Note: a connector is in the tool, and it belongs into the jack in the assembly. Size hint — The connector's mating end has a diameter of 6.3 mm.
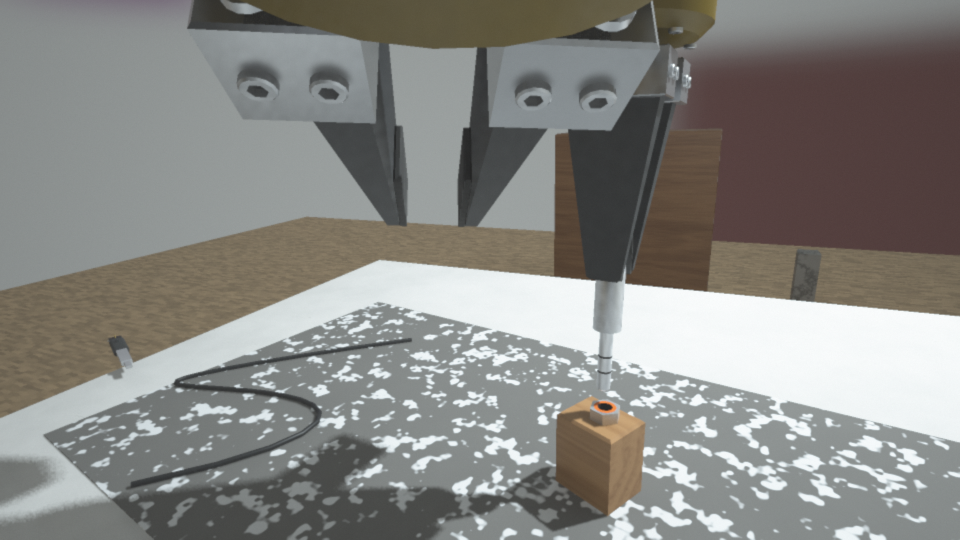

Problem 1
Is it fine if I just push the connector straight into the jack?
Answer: Not yet. Swing the connector's upper end 3° to the near side, pivoting on its tip. Shift the connector 1.2 mm right and 5.3 mm to the near side. Then slide it straight in.
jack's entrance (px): (605, 406)
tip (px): (603, 389)
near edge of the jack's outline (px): (604, 410)
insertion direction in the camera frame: [0.03, 0.96, 0.28]
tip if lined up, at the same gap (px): (605, 395)
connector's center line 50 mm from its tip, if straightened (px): (606, 288)
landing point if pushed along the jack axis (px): (602, 400)
